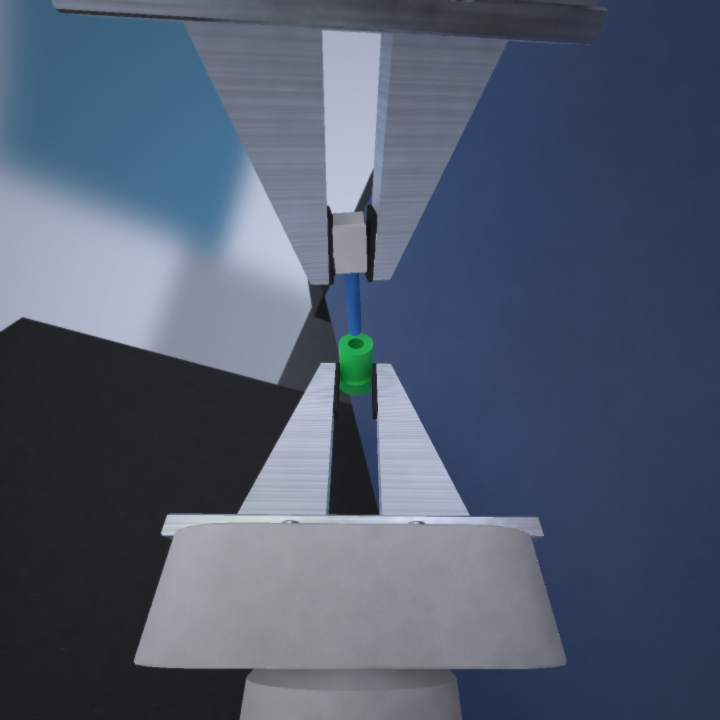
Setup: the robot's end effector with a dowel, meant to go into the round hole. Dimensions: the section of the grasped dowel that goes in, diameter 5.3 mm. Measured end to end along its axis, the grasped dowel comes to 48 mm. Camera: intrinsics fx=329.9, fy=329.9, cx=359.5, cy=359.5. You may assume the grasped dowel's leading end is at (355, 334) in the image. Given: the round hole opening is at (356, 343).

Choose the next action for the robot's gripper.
Tilt the dowel's back end 3° right, pivoting on its leading end. Move the dowel 1.3 mm to the near side. Then guide it straight in.
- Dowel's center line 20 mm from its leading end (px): (352, 293)
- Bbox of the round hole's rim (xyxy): [348, 338, 363, 348]
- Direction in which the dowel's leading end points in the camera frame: [0.04, 0.71, 0.70]
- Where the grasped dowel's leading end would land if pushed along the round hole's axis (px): (355, 341)
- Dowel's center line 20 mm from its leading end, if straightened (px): (355, 293)
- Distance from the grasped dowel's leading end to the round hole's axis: 1.3 mm
